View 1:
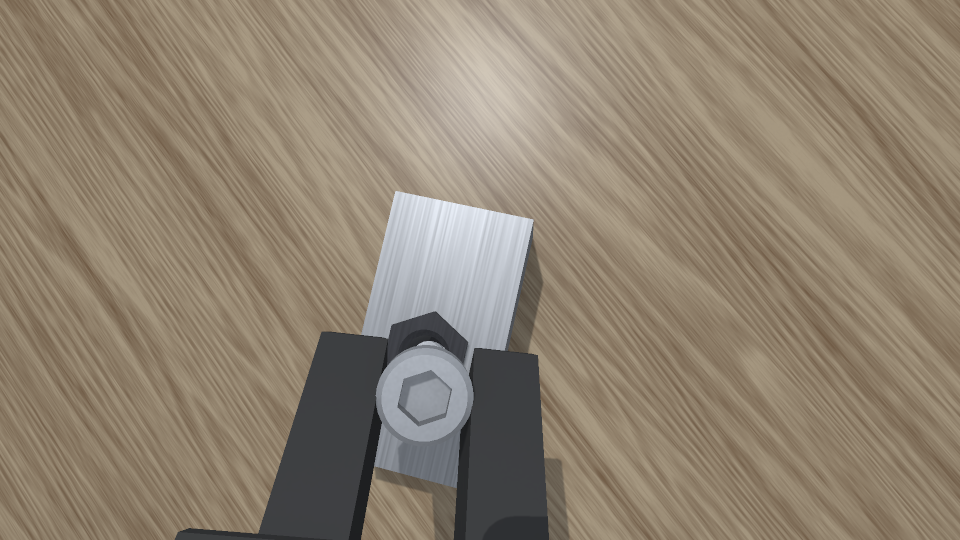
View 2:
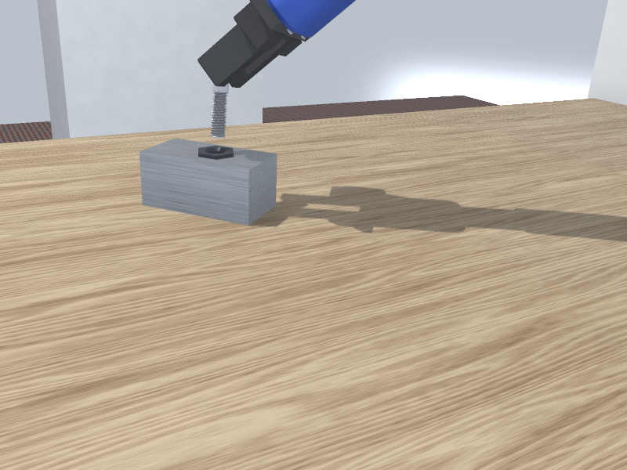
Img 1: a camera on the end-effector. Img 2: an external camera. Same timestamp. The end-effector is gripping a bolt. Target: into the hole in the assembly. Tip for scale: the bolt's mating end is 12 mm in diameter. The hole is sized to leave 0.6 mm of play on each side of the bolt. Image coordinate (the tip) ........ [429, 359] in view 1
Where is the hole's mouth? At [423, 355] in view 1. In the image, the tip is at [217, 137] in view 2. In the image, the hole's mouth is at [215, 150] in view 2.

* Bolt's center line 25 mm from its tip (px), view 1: [428, 370]
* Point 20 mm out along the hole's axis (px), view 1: [410, 361]
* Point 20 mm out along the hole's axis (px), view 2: [215, 124]
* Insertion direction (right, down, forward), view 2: [-0.05, 0.92, 0.38]
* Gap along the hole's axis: 9 mm
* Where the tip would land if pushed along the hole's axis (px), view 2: [217, 149]
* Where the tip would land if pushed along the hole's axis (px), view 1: [434, 357]
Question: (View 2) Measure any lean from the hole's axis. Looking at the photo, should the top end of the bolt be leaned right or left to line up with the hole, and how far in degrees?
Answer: Left, 4.2°
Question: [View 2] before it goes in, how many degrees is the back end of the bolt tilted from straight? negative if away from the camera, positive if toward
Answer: -9.0°
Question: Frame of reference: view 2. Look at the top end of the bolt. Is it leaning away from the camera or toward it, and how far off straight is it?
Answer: Away from the camera, 9.0 degrees
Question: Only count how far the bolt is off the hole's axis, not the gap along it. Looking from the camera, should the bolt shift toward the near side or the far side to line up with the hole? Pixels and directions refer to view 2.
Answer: Near side
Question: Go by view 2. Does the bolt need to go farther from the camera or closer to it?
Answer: Closer to the camera, by 3 mm.
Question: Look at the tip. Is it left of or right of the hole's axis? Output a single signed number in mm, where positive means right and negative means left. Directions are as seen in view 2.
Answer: +1
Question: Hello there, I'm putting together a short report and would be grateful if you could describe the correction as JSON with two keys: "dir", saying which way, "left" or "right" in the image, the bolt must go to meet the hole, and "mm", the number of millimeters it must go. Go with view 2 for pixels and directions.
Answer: {"dir": "left", "mm": 1}
